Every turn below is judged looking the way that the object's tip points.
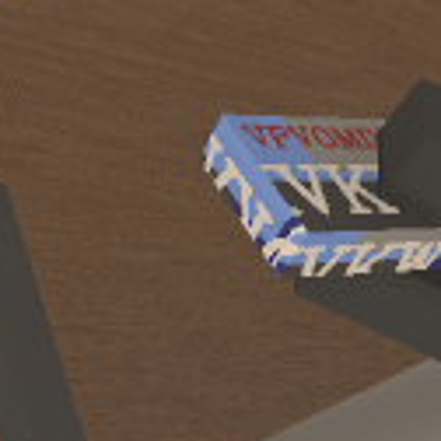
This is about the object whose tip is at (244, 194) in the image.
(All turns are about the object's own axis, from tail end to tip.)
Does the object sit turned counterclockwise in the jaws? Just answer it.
No
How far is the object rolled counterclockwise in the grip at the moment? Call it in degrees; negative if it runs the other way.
-8.6
